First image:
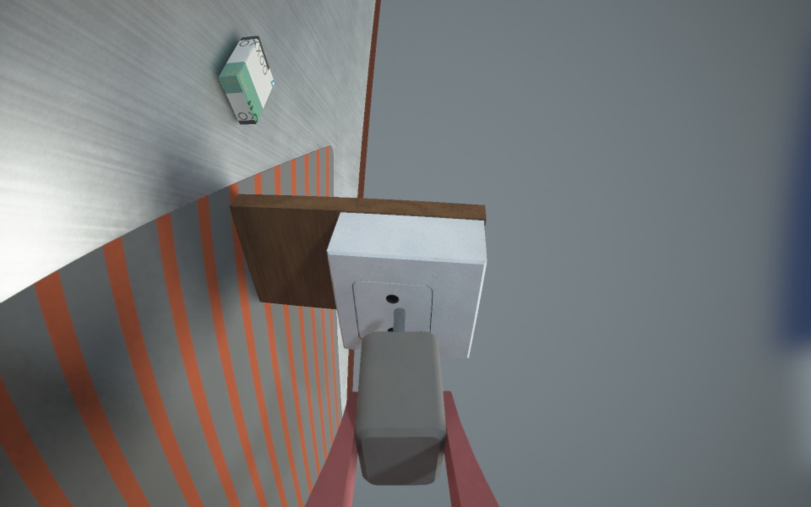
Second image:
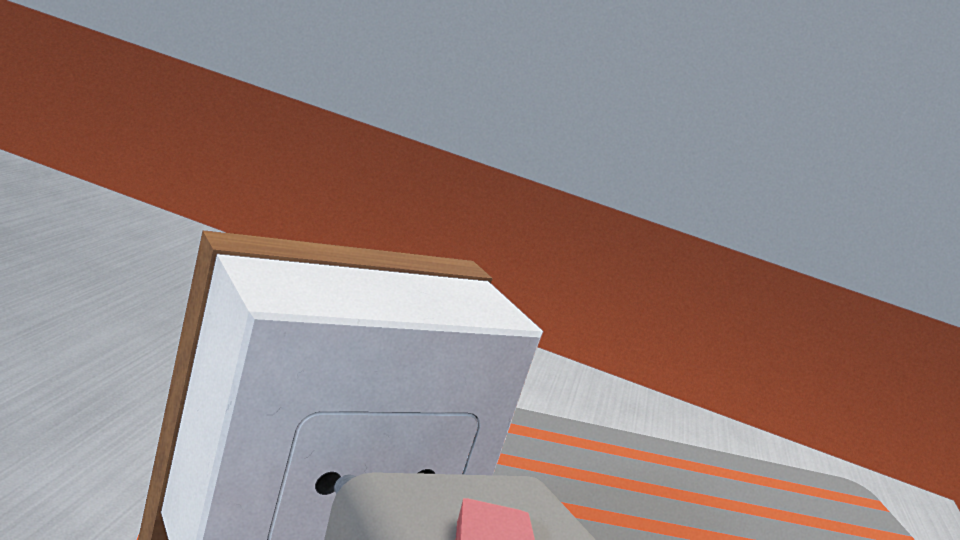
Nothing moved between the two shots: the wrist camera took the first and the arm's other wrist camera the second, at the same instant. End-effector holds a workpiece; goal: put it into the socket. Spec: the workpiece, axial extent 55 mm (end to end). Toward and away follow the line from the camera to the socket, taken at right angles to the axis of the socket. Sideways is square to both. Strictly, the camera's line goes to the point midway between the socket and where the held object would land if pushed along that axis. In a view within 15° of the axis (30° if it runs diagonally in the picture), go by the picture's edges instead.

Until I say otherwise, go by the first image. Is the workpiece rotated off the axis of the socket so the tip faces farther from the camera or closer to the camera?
farther

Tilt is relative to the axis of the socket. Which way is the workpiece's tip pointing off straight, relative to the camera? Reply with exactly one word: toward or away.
away

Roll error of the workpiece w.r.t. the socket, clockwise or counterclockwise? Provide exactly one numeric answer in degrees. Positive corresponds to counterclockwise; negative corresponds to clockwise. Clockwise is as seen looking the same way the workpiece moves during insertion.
0
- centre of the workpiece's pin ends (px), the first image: [399, 329]
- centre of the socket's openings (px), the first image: [393, 316]
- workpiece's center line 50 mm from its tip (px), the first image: [400, 450]
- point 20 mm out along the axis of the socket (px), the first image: [386, 359]
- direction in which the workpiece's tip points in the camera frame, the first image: [-0.01, -0.59, 0.81]
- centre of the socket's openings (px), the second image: [377, 481]
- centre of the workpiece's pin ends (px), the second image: [397, 485]
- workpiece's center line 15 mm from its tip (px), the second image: [427, 532]
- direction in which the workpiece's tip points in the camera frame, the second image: [-0.40, -0.29, 0.87]
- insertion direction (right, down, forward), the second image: [-0.45, -0.41, 0.80]
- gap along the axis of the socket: 5.7 mm
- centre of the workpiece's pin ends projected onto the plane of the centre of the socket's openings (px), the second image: [385, 466]
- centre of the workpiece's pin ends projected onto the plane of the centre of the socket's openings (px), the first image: [401, 317]
